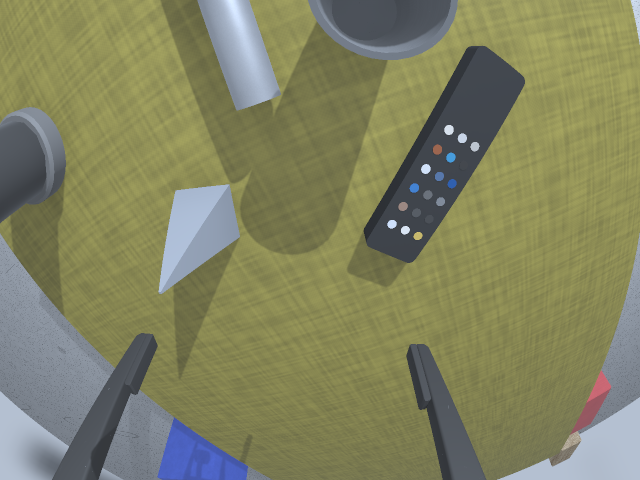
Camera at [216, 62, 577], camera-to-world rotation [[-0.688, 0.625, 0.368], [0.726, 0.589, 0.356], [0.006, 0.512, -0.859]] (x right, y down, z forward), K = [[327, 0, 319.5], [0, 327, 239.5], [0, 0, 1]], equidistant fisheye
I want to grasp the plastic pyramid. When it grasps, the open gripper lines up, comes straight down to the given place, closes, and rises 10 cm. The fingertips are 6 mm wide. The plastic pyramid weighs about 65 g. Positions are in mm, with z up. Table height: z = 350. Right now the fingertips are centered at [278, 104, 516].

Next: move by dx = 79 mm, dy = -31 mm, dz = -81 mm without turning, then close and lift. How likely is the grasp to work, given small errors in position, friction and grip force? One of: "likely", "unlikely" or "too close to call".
likely

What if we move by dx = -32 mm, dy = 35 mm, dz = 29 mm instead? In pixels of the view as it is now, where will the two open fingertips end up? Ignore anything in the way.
[306, 441] and [570, 404]

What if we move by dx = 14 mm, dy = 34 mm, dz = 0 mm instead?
[222, 401] and [429, 401]

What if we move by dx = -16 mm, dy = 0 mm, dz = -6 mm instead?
[182, 301] and [445, 307]

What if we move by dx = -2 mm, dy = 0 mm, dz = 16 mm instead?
[140, 376] and [424, 389]

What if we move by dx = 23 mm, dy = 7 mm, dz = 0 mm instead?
[150, 375] and [364, 390]

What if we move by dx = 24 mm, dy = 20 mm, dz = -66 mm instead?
[217, 286] and [366, 290]

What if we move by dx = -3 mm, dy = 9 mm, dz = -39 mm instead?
[212, 275] and [405, 280]

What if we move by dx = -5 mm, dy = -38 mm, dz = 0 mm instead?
[60, 258] and [326, 270]
